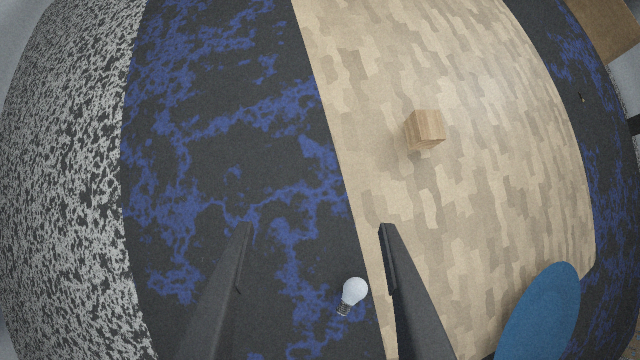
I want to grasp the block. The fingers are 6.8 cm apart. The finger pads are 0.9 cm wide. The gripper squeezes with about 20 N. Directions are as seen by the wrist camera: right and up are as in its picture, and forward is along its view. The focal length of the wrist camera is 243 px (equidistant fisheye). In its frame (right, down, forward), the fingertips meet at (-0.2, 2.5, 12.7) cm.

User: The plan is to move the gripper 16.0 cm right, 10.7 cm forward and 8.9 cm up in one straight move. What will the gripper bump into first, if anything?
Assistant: The block
